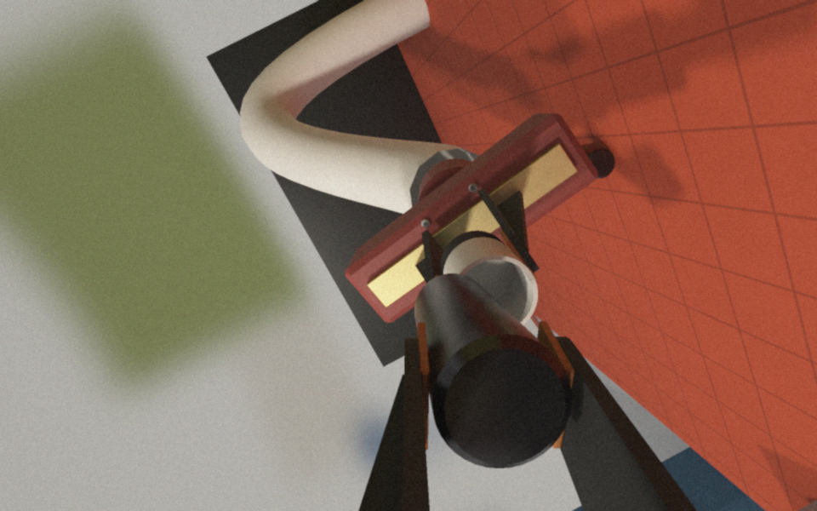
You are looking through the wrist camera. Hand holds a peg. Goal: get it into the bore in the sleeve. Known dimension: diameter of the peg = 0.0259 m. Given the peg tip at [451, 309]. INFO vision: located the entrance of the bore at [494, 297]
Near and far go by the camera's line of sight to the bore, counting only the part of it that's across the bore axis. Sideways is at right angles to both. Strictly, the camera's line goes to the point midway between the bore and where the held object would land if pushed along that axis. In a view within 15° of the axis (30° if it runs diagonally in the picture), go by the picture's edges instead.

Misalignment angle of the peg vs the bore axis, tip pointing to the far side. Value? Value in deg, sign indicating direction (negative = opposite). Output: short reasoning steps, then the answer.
If it were straight, the peg would be seen about 23° from end-on
It's seen about 15° from end-on
Its back end leans 23 - 15 = 8° to the near side, so its tip points to the far side
Answer: 8

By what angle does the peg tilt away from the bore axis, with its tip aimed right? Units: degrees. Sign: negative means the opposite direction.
-4

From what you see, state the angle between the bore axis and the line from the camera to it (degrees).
24

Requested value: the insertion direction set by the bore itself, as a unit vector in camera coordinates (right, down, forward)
[-0.02, -0.26, 0.96]

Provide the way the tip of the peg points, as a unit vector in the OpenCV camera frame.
[-0.03, -0.11, 0.99]

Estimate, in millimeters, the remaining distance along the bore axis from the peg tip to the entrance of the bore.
4.9 mm

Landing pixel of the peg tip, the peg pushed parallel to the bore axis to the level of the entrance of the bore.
[449, 304]

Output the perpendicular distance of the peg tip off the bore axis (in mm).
16.2
